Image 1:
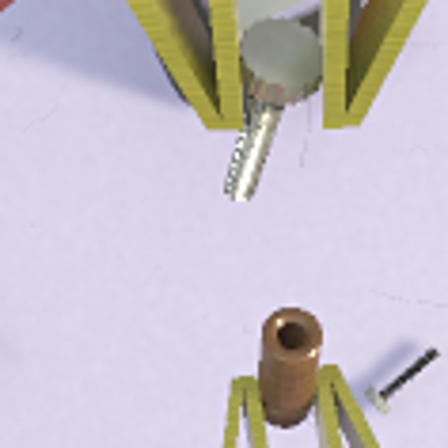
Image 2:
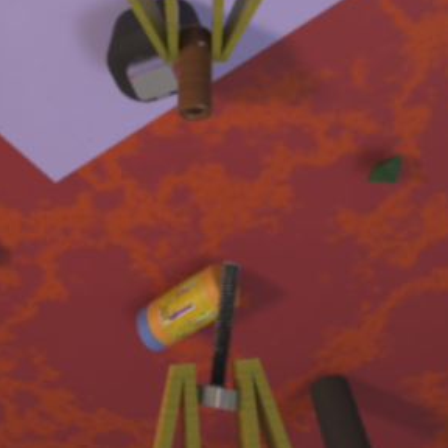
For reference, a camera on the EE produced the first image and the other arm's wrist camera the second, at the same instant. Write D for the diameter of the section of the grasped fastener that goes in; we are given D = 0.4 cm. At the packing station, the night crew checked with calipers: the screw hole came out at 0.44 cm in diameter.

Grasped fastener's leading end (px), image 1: (239, 189)
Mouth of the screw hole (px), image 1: (292, 333)
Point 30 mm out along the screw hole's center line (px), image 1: (306, 218)
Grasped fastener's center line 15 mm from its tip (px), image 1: (263, 115)
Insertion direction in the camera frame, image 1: [-0.04, 0.58, 0.81]
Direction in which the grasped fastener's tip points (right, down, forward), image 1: [-0.20, 0.57, 0.80]
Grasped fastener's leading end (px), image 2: (231, 264)
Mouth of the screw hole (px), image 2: (194, 113)
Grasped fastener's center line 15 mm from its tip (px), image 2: (222, 341)
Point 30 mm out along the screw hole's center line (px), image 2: (194, 240)
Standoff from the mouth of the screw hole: 34 mm
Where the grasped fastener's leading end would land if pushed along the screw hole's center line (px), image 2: (227, 118)
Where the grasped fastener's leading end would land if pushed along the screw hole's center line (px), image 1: (233, 324)
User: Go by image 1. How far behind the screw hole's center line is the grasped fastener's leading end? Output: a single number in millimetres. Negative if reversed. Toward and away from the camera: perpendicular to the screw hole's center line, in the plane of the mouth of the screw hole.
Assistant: 1
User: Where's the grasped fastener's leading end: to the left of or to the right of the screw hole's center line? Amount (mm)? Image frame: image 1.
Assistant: Left, 8 mm
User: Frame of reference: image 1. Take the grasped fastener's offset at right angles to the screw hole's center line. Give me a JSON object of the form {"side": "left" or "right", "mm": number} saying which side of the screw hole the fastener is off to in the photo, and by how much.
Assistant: {"side": "left", "mm": 8}
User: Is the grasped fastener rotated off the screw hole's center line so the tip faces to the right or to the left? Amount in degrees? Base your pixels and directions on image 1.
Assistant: Left, 9 deg
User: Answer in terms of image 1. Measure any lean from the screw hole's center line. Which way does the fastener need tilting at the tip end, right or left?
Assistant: Right
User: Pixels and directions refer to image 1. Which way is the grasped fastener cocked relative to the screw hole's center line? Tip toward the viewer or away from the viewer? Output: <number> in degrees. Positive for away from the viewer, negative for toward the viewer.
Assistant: -1
